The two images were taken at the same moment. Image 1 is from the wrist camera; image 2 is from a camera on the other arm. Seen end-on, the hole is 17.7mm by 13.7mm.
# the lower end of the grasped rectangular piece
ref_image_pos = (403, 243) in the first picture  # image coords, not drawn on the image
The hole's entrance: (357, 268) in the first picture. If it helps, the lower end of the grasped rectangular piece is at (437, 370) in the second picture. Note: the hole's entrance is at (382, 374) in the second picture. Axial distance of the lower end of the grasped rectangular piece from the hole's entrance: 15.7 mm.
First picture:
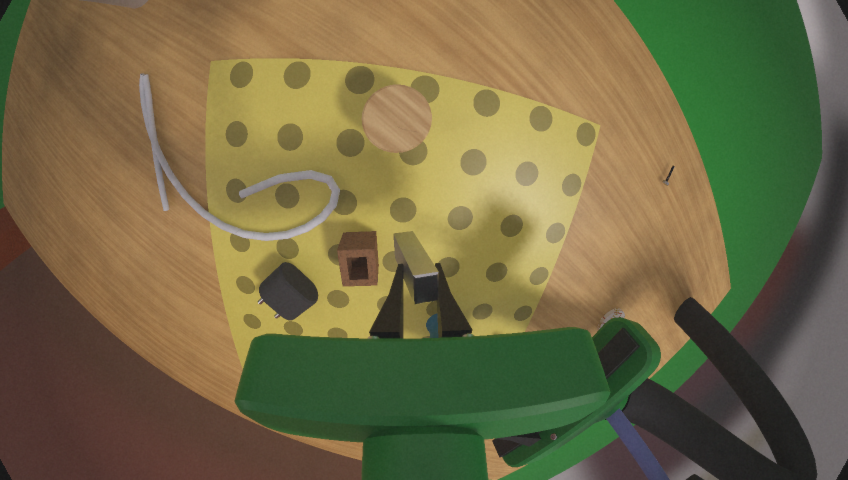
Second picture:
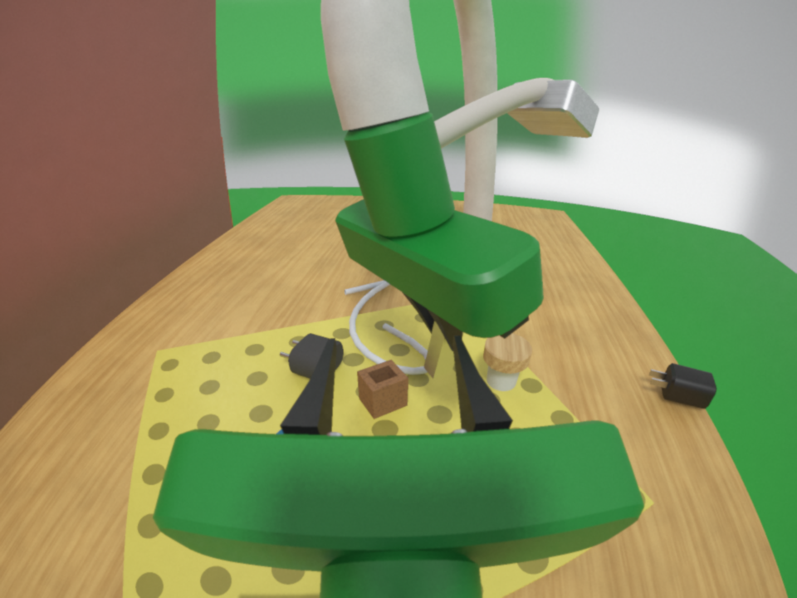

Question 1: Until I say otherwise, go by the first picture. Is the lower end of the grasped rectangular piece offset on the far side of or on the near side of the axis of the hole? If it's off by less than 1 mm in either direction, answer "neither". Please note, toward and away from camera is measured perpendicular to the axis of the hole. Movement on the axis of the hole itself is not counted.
Near side

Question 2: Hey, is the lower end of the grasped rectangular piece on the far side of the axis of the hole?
No

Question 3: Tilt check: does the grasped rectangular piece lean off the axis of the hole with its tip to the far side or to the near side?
Far side

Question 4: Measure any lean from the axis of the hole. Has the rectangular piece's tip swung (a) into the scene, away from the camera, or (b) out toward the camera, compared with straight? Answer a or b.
a

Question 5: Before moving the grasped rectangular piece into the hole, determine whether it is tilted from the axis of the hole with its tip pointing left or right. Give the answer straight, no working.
Left

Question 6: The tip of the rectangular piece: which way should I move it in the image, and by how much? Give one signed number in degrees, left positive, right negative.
-10°

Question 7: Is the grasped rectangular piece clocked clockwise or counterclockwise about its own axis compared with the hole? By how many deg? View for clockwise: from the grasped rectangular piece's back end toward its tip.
Counterclockwise, 1°

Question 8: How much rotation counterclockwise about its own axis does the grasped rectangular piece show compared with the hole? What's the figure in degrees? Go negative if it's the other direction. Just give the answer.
1

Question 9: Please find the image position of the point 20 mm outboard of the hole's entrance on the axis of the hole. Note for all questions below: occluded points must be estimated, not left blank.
(354, 285)

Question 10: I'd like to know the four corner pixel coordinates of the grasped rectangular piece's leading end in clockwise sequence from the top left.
(394, 233), (411, 231), (411, 253), (395, 255)

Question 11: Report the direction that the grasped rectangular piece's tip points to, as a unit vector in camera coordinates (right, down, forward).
[-0.27, -0.40, 0.88]

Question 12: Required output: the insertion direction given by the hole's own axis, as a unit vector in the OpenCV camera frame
[-0.10, -0.44, 0.89]

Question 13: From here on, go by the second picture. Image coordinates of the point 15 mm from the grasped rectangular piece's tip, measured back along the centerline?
(441, 354)

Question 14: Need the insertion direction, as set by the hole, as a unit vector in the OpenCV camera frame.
[-0.01, 0.86, 0.51]

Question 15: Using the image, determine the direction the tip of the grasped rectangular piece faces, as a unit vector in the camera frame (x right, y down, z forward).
[-0.12, 0.78, 0.61]

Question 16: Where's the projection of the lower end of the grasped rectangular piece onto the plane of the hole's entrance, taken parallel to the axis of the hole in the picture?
(436, 387)

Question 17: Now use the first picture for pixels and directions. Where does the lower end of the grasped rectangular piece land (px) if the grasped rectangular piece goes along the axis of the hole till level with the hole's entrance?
(402, 232)
